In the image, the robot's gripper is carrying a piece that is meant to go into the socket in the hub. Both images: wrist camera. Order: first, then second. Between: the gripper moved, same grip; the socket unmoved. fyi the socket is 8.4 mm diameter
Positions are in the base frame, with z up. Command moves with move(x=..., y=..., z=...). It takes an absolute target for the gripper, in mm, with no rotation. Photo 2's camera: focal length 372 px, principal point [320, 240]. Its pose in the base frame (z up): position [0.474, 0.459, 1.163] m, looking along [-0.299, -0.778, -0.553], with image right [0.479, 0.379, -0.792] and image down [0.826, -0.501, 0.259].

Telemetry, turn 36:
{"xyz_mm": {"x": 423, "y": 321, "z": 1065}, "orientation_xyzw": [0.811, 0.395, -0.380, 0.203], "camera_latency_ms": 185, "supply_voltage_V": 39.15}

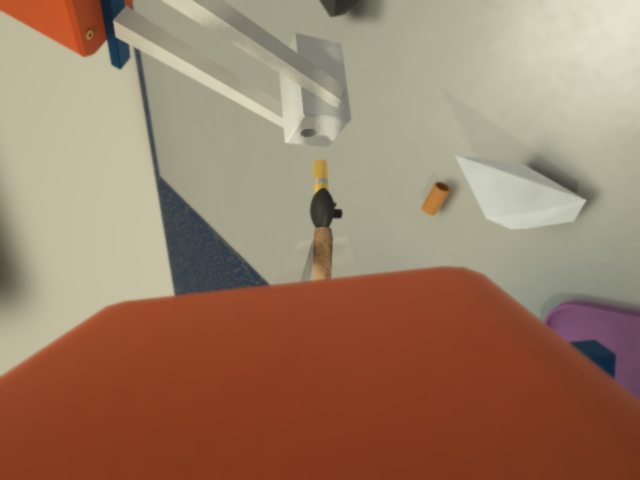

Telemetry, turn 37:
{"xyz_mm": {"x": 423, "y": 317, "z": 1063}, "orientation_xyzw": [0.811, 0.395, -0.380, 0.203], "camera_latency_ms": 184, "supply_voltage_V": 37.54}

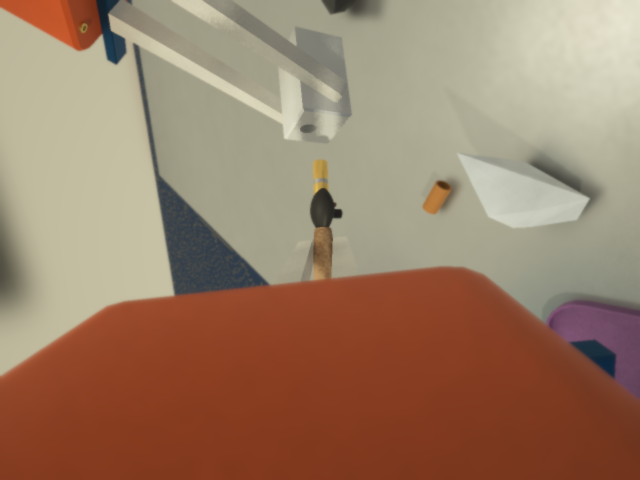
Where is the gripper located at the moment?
{"x": 423, "y": 317, "z": 1063}
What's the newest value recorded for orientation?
[0.811, 0.395, -0.380, 0.203]
